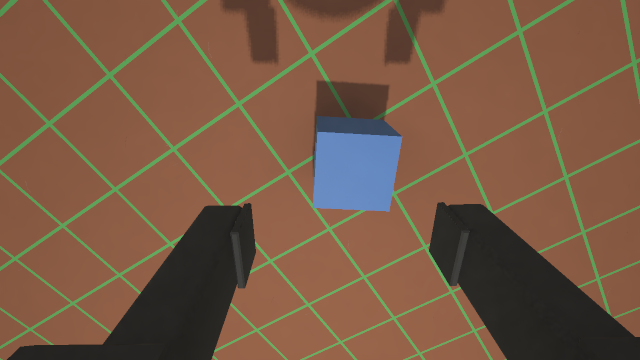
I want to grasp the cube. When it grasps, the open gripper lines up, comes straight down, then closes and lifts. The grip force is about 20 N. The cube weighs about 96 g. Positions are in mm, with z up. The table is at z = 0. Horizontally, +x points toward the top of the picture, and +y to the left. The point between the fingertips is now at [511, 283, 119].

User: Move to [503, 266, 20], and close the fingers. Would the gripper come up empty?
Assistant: No.

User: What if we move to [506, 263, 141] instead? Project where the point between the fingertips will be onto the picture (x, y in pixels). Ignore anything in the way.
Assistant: [420, 283]

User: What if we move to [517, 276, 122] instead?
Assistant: [366, 215]

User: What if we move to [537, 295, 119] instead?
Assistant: [306, 157]

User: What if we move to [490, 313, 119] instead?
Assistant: [261, 276]
